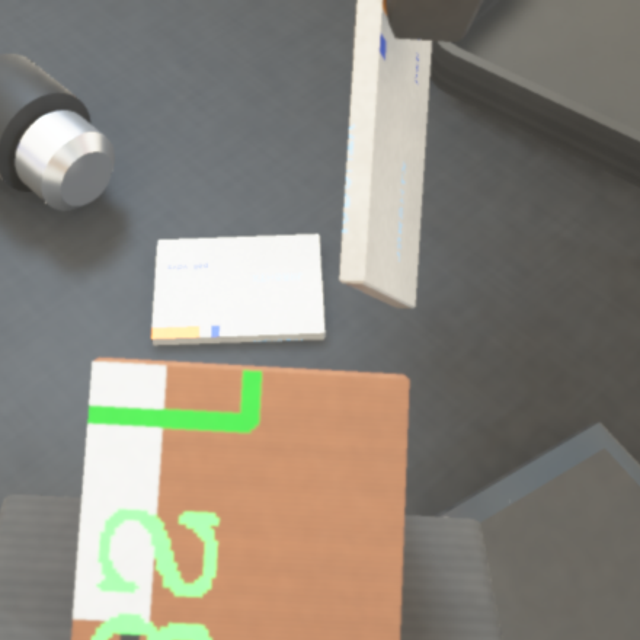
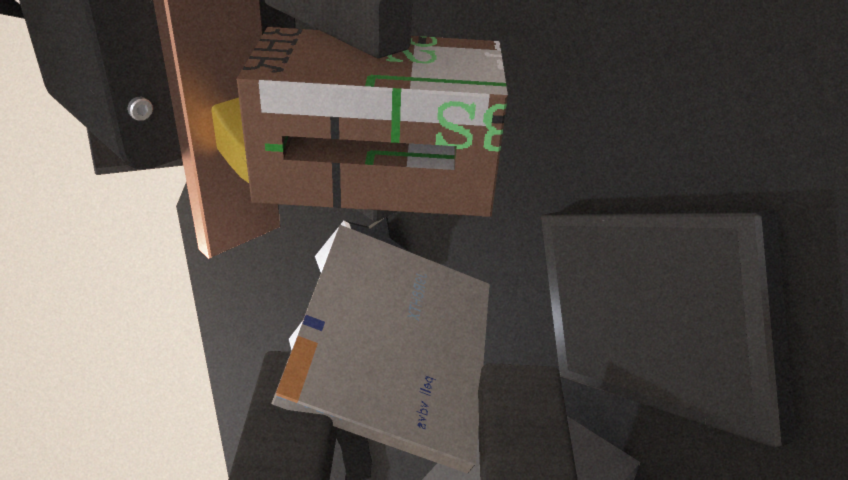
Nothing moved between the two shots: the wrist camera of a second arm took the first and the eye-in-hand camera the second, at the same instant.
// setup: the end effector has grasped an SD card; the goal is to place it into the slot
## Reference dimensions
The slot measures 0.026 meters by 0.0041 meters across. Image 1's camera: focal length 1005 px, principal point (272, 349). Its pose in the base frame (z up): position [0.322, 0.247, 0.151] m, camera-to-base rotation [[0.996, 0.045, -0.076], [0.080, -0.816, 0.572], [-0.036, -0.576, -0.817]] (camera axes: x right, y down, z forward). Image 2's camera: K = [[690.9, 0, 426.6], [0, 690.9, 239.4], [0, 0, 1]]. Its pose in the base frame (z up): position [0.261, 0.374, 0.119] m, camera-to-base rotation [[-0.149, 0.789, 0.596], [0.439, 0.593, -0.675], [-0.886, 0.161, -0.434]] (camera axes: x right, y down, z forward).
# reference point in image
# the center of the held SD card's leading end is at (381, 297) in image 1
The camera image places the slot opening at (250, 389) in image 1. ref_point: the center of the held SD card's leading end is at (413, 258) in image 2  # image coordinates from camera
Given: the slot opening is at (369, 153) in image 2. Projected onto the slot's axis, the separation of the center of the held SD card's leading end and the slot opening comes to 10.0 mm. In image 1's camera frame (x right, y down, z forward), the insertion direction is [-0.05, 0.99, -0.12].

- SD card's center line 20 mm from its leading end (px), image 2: (391, 357)
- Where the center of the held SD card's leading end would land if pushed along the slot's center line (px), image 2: (416, 220)
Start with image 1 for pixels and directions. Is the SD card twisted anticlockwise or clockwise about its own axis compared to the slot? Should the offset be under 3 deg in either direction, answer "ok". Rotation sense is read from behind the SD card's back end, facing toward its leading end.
Clockwise
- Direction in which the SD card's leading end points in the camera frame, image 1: [-0.07, 1.00, -0.03]
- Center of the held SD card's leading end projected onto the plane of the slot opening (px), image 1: (377, 402)
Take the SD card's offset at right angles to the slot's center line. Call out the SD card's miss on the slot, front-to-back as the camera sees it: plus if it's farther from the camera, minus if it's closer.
+8.3 mm
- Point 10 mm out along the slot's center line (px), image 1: (257, 273)
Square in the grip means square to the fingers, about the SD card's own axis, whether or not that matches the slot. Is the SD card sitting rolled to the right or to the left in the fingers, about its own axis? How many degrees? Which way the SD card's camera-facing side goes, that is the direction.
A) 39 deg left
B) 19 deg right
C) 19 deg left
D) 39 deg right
C
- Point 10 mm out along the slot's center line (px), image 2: (362, 189)
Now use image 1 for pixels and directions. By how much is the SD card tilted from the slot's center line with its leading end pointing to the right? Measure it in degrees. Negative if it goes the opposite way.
-1
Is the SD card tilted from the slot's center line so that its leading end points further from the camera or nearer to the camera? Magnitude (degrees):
5 deg further
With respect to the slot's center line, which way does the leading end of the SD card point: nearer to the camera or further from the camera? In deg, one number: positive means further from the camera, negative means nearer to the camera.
5
